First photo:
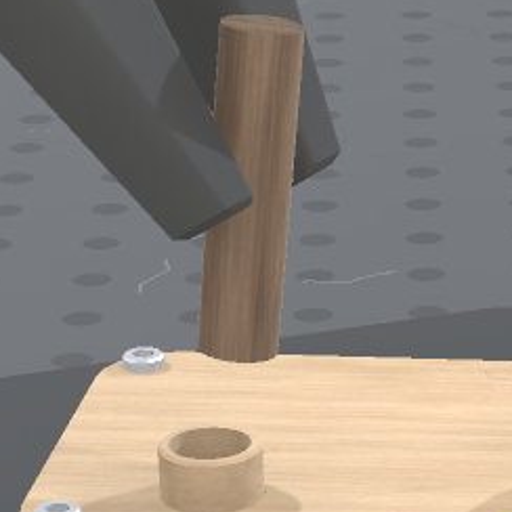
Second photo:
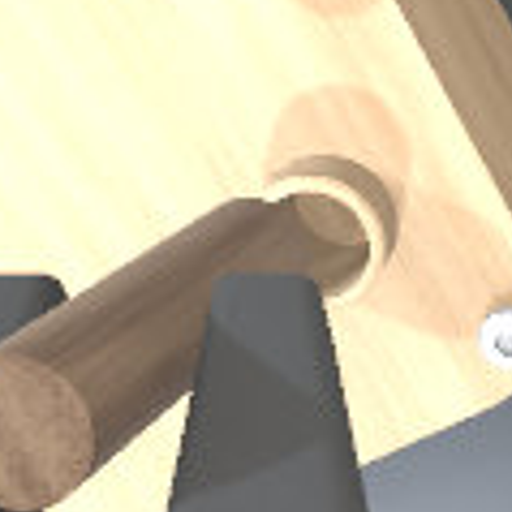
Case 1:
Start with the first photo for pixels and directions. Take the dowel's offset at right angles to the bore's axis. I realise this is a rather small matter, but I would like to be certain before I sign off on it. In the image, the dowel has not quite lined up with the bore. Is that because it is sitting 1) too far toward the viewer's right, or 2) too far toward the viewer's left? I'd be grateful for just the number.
1
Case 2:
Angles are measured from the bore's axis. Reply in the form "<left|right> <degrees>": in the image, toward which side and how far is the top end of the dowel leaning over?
right 7
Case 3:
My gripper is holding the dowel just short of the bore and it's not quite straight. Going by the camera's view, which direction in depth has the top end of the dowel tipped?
Away from the camera
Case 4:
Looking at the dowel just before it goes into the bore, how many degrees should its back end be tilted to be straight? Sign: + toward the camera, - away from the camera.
+2°
